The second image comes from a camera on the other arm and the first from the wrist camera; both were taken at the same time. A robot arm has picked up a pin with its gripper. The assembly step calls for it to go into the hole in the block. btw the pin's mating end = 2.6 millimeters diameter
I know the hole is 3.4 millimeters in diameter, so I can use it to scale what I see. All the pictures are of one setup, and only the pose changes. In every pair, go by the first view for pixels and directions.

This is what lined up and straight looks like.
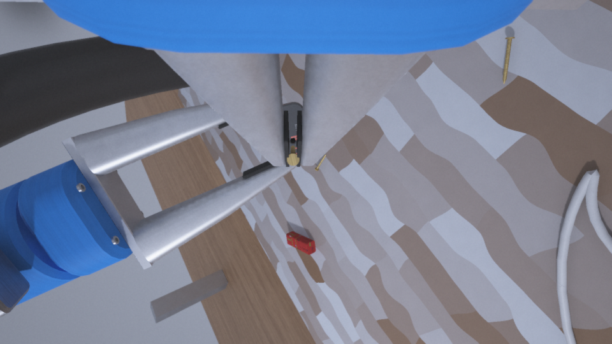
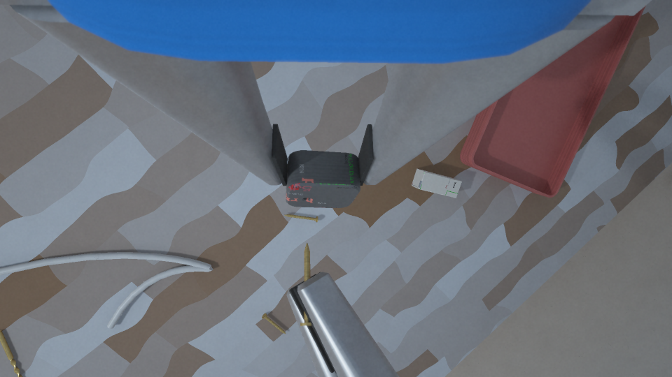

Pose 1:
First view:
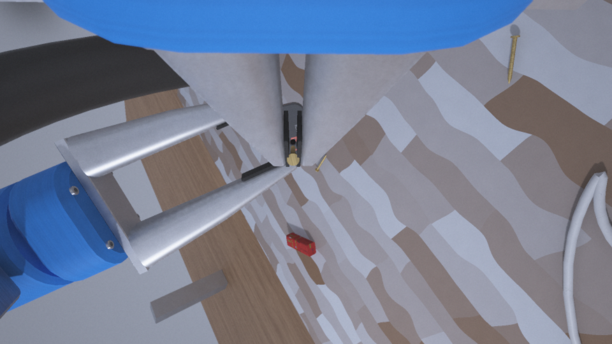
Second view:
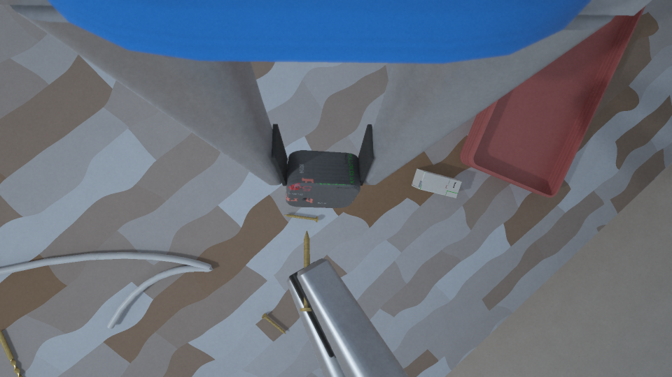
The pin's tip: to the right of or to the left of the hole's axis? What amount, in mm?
0.0 mm
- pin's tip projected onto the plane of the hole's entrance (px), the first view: (292, 142)

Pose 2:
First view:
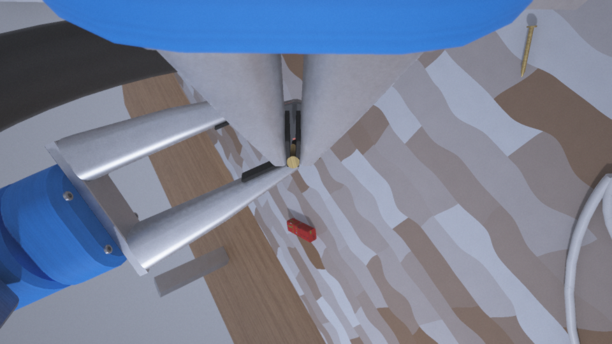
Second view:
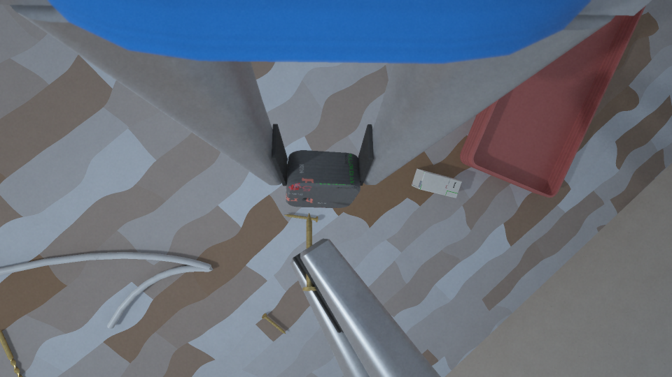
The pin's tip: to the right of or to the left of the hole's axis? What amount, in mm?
left, 1.1 mm
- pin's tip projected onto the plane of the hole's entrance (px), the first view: (292, 141)

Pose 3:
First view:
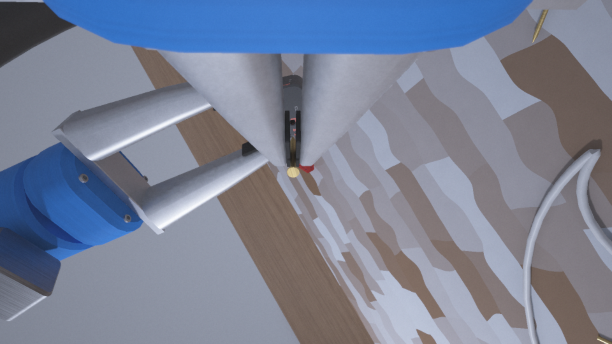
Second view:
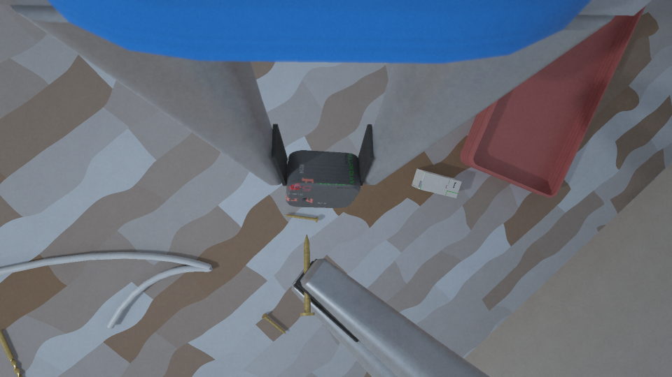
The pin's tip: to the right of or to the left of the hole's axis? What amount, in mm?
right, 0.1 mm
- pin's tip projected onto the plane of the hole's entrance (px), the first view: (292, 122)

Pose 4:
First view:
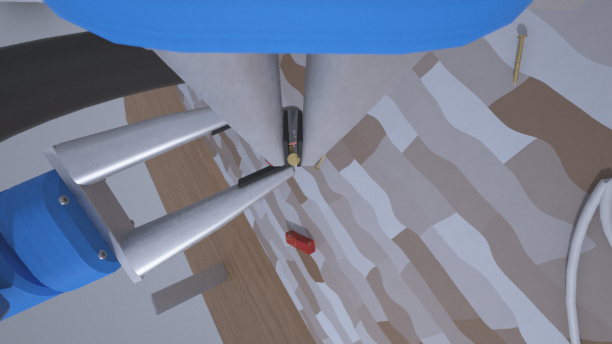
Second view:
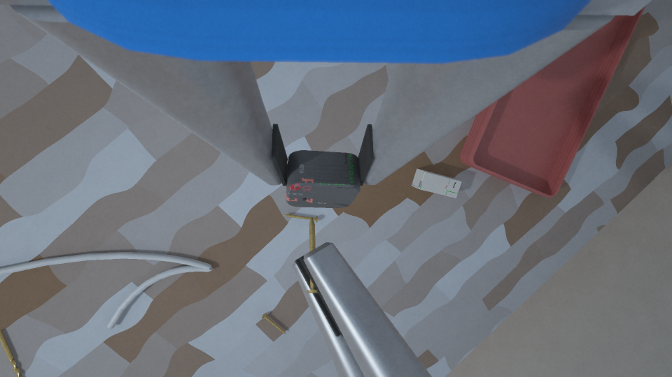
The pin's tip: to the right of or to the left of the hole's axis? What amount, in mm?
right, 0.1 mm
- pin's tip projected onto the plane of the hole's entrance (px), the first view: (290, 144)

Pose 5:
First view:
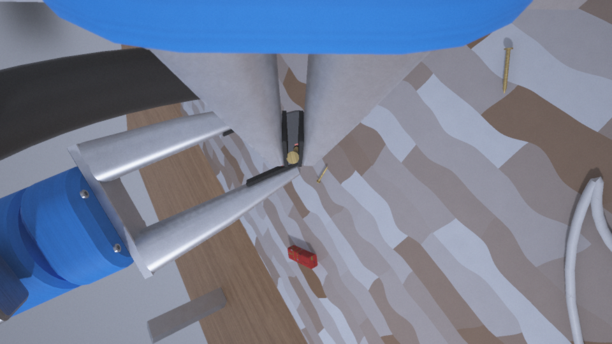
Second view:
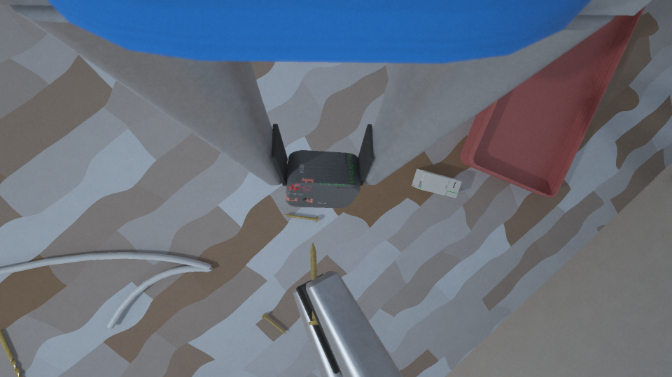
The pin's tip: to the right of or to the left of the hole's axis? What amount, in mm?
left, 0.1 mm
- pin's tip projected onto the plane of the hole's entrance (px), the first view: (296, 143)
